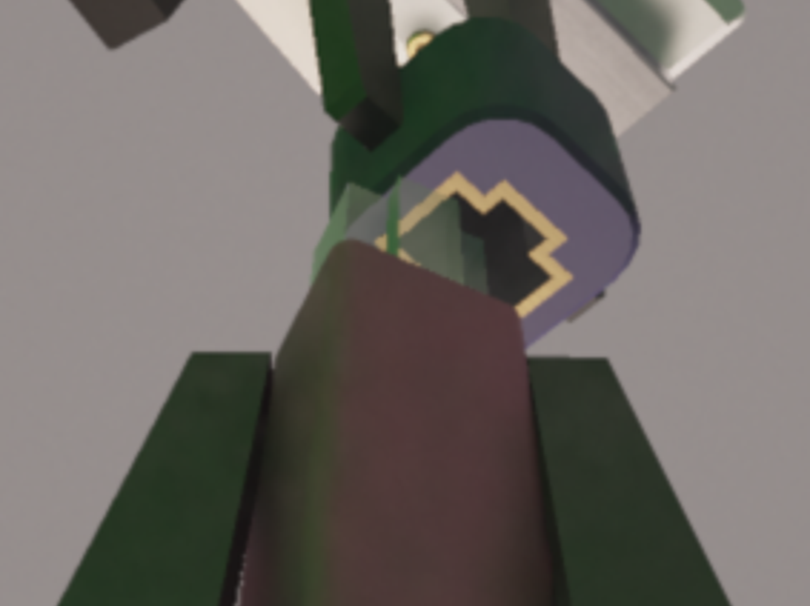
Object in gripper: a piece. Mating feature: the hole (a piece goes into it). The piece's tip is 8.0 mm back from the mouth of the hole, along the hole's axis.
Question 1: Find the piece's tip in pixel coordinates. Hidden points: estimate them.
(398, 244)
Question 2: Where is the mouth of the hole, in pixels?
(474, 259)
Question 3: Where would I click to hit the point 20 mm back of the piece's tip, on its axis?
(396, 375)
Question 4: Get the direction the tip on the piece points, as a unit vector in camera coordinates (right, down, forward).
[0.05, -0.50, 0.86]
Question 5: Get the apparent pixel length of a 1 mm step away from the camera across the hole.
9.9
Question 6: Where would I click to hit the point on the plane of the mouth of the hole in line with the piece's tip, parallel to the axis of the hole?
(395, 193)
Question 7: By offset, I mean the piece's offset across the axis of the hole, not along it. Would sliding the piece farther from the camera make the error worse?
No
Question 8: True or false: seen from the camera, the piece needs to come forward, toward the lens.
False
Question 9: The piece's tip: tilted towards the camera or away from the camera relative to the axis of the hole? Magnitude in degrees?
5° away
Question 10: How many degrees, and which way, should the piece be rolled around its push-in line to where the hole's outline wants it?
20° clockwise.
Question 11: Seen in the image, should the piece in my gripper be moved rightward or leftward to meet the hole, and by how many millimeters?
Rightward, 6 mm
